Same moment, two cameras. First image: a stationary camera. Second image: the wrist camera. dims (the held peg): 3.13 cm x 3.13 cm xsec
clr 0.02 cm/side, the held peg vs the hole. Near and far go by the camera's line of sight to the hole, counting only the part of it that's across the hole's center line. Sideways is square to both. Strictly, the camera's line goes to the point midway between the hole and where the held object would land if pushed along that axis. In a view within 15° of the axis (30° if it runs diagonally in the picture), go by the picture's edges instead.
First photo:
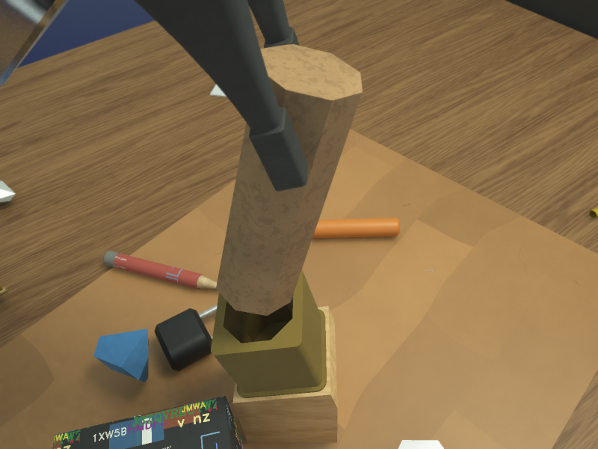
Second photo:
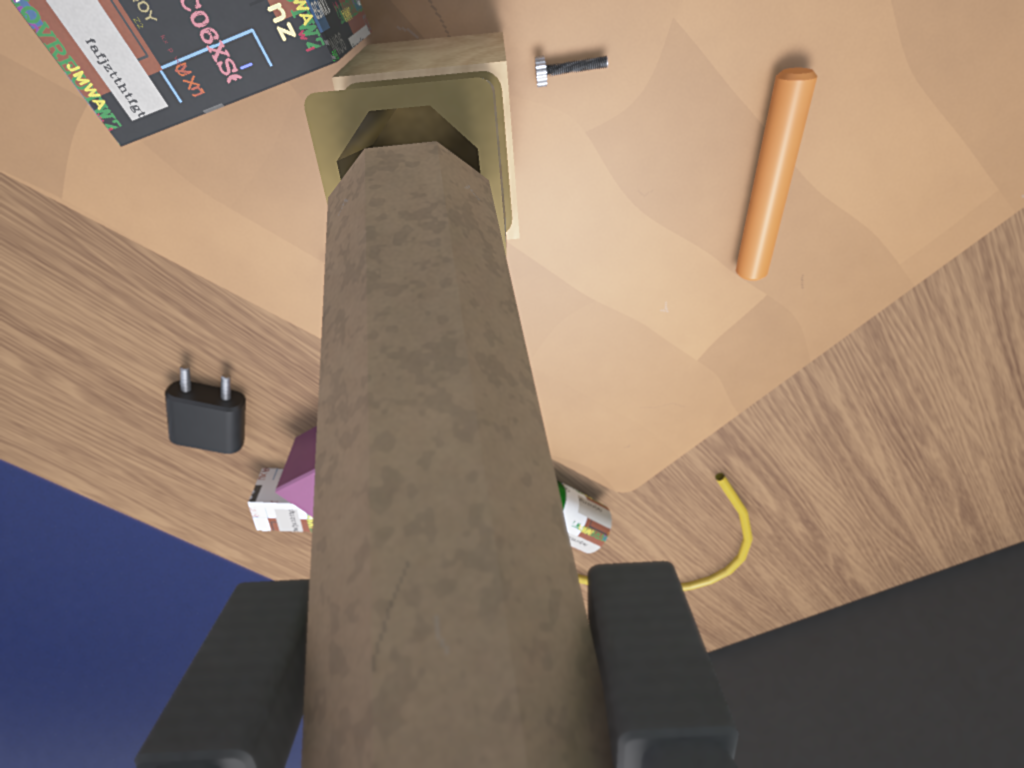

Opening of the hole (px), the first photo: (258, 309)
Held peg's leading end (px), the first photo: (255, 283)
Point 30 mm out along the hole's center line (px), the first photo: (235, 270)
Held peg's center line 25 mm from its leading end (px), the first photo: (266, 242)
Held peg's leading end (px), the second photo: (414, 216)
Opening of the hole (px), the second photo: (412, 186)
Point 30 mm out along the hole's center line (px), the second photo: (387, 213)
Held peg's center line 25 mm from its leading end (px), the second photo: (423, 305)
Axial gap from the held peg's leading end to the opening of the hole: 16 mm
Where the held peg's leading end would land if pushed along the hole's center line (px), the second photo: (424, 201)
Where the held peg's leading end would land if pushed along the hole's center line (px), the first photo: (266, 304)

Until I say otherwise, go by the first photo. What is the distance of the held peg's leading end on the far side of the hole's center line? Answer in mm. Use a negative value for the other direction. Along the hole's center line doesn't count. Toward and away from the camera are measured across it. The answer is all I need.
0

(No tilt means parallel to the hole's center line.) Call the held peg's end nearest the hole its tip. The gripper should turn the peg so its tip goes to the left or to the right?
So the tip goes to the right.

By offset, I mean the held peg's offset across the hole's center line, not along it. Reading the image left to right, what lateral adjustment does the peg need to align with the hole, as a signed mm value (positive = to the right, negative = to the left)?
-4 mm

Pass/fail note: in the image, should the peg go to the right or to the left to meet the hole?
To the left
